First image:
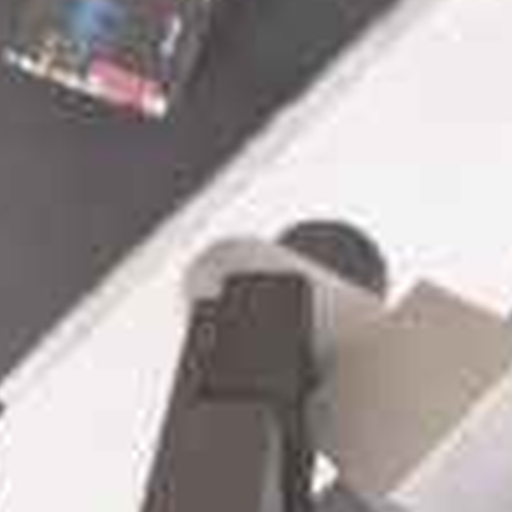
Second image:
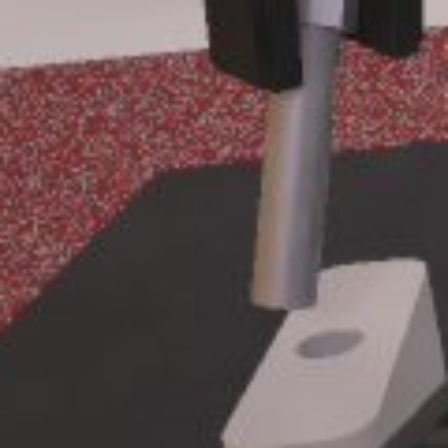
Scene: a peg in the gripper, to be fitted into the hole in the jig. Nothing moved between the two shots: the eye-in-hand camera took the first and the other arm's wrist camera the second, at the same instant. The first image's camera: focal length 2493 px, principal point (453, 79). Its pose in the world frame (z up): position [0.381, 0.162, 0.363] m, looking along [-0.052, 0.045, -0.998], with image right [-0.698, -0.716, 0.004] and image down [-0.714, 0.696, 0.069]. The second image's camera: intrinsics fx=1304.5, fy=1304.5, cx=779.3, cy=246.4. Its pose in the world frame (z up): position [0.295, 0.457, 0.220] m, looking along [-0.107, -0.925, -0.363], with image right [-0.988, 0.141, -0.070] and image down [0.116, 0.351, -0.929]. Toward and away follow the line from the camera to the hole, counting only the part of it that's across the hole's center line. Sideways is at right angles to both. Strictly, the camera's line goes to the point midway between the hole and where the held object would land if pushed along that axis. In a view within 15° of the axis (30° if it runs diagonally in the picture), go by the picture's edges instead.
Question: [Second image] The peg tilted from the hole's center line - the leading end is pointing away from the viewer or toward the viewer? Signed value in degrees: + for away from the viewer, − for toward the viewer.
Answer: -9
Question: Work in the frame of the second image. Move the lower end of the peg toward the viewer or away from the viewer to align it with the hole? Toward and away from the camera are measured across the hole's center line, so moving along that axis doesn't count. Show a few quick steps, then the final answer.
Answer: Leading end at (284, 302), hole at (329, 343)
Gap along the axis ≈ 12.3 mm
Pushed straight in, it lands at (296, 357)
Its miss has a component of 6.1 px toward the viewer
Scale that way ≈ 1.86 px/mm
Offset = 6.1 / 1.86 = 3.3 mm
Answer: Away
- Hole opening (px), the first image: (323, 283)
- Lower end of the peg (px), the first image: (239, 295)
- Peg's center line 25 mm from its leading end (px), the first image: (307, 340)
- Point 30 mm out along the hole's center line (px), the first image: (307, 333)
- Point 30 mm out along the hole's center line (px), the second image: (300, 209)
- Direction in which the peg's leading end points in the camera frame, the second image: [-0.13, 0.98, 0.12]
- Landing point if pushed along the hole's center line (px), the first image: (248, 276)
